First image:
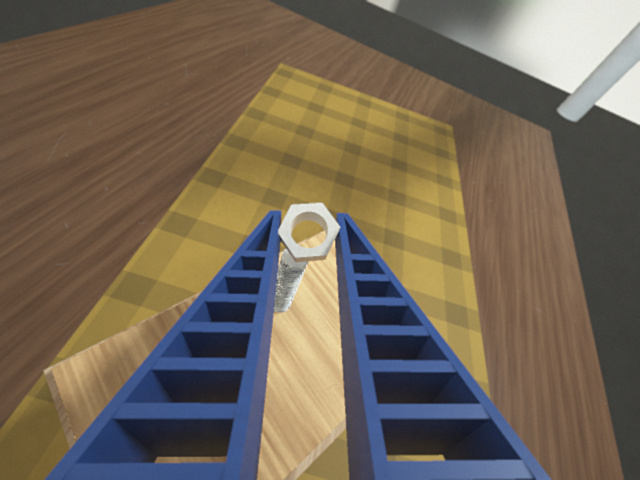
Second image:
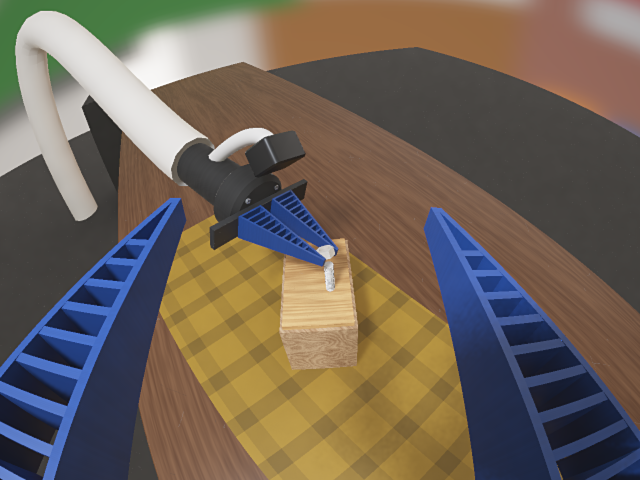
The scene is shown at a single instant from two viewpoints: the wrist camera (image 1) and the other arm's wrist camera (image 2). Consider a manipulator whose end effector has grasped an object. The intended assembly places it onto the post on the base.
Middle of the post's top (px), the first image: [295, 256]
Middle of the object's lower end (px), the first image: [308, 236]
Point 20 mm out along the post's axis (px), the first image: [311, 209]
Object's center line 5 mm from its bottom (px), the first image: [308, 231]
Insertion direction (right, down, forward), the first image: [-0.25, 0.58, 0.77]
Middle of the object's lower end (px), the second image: [326, 256]
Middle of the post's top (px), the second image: [328, 264]
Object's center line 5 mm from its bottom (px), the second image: [324, 250]
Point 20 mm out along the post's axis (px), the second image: [327, 247]
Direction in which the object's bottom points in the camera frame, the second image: [0.28, 0.91, 0.32]
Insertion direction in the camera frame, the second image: [0.08, 0.74, 0.67]
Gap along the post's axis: 10 mm
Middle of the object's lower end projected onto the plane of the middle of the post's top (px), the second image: [327, 265]
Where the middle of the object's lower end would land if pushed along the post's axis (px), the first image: [300, 258]
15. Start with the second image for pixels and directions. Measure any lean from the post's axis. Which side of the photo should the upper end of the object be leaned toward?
The right.
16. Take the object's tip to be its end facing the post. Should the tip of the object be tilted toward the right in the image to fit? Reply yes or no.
no
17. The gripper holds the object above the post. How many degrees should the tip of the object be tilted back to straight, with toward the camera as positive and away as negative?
-22°
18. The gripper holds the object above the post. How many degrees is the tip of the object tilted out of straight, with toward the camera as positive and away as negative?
+22°
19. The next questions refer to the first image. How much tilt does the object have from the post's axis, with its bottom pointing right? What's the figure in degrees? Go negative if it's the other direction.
4
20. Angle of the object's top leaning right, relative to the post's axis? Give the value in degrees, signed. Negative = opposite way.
-4
